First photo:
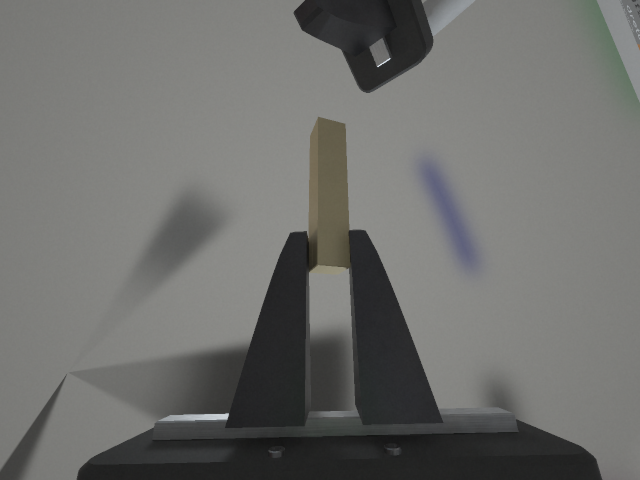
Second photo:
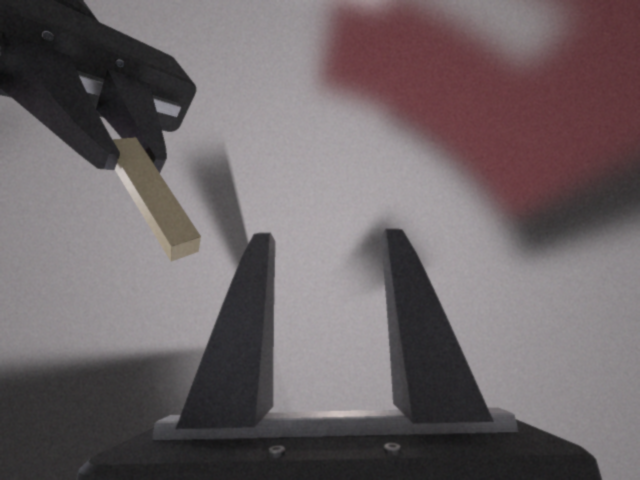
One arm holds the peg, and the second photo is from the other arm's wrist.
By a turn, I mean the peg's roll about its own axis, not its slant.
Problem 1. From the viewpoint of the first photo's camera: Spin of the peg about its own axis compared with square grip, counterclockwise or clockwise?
clockwise
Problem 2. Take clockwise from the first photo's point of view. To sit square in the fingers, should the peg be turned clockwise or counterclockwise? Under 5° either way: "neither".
counterclockwise
